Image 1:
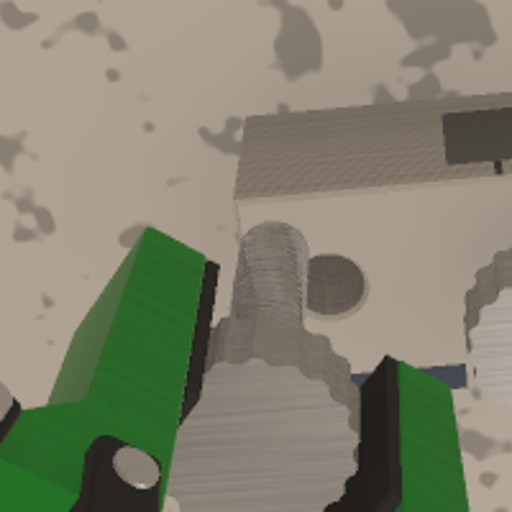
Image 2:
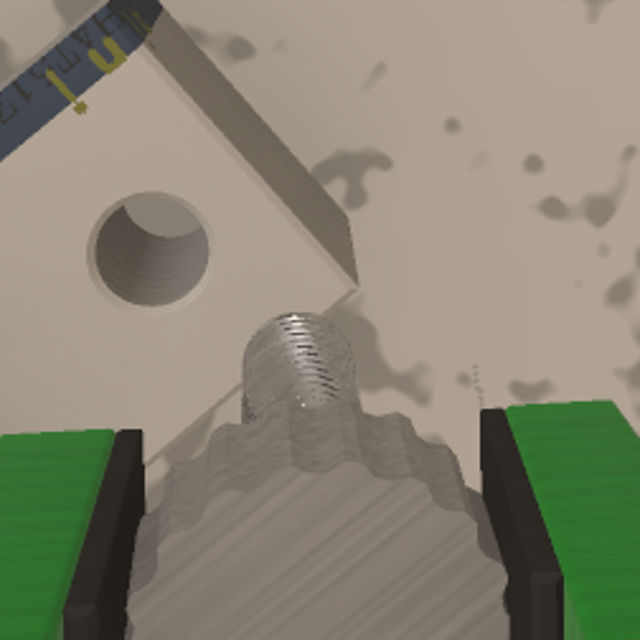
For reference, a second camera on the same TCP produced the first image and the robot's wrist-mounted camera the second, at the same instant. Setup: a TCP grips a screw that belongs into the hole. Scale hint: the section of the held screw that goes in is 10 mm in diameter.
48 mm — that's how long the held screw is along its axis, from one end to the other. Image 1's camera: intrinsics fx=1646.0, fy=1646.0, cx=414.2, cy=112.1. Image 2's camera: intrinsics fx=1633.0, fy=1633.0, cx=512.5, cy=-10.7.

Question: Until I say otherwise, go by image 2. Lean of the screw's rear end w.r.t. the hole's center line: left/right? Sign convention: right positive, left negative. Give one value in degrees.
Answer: 1.5

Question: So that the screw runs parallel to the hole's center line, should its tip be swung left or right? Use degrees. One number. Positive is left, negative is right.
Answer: -1.5

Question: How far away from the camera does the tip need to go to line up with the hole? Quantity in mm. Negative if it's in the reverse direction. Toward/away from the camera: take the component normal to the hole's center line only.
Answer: -5.2

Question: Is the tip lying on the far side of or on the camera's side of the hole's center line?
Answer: Far side

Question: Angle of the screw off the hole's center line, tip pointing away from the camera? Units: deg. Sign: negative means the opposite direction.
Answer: -1.7
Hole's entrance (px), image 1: [329, 287]
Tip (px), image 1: [274, 251]
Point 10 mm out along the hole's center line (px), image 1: [328, 323]
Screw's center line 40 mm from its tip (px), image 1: [257, 411]
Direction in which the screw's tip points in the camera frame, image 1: [-0.03, -0.39, 0.92]
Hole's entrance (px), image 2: [151, 254]
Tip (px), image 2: [297, 362]
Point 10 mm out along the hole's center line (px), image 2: [142, 284]
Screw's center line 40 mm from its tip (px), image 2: [316, 585]
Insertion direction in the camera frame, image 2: [-0.14, -0.11, 0.98]
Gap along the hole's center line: 12.1 mm
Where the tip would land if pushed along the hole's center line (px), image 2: [296, 320]
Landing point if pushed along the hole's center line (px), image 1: [278, 209]

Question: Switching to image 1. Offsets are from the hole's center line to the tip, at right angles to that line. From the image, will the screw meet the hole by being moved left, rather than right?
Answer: No

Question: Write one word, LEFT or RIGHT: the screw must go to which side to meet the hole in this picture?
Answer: RIGHT
